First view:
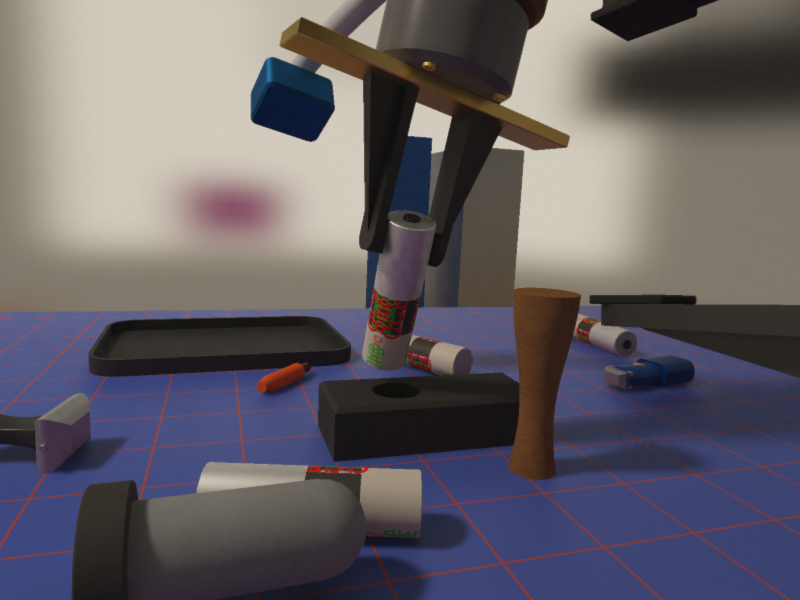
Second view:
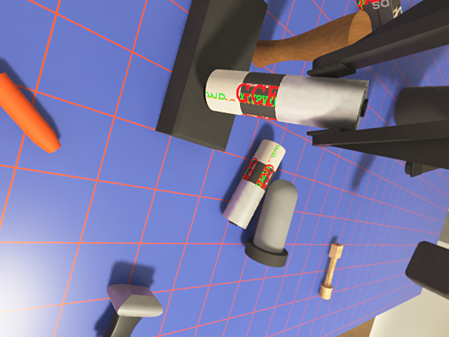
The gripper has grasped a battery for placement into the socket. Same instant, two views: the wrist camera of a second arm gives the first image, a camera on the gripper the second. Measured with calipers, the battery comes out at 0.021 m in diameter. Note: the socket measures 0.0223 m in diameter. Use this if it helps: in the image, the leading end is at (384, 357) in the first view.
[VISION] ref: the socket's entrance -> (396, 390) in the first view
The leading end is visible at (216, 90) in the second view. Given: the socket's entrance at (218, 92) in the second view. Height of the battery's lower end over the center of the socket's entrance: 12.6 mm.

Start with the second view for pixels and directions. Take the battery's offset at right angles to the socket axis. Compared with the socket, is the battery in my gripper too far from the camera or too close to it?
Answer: It's too close to the camera.
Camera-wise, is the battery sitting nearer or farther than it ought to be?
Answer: nearer
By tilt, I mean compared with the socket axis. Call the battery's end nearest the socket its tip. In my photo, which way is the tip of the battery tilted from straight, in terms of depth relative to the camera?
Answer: Toward the camera
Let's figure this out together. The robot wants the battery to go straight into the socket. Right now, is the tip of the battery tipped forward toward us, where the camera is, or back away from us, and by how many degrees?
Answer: Forward toward us, 20 degrees.
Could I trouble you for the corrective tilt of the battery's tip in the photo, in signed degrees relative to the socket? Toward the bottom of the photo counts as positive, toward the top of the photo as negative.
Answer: +6°
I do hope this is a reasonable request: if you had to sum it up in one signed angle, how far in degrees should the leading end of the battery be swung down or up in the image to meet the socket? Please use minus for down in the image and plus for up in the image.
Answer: -6°
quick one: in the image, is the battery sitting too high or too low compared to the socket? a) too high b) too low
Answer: a
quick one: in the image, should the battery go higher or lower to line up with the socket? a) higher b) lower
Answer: b
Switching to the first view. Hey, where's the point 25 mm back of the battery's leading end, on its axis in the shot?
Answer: (393, 312)
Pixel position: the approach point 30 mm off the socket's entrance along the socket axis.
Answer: (399, 326)
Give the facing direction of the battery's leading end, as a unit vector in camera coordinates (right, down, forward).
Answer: [-0.17, 0.86, 0.48]
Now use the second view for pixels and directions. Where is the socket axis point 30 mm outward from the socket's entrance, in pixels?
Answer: (255, 92)
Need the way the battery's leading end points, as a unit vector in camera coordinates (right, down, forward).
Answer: [-0.85, -0.24, 0.47]
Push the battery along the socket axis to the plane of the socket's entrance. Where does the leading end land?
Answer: (202, 90)
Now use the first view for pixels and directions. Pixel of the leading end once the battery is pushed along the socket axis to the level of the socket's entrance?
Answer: (383, 383)
